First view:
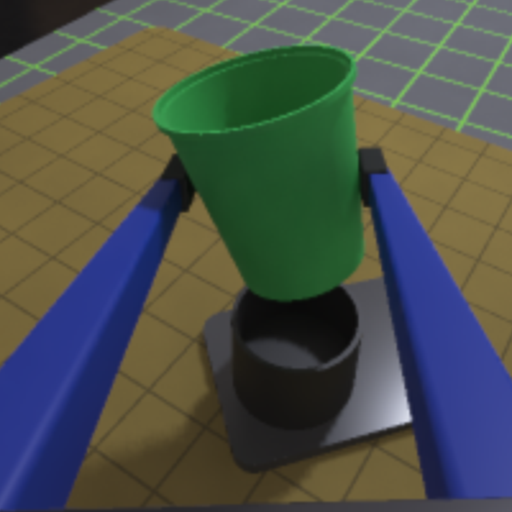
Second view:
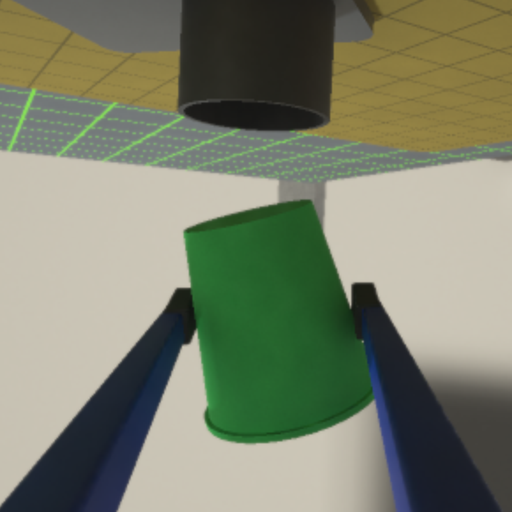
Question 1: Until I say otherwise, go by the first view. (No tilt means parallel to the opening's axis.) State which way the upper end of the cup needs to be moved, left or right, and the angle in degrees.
Right, 16 degrees
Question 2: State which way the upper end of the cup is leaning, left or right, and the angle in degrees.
Left, 16 degrees
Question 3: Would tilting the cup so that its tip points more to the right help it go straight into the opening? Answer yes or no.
no
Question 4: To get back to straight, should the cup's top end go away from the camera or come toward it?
Toward
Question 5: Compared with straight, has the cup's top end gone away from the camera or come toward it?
Away
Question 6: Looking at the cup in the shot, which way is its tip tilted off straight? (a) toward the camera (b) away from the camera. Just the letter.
a
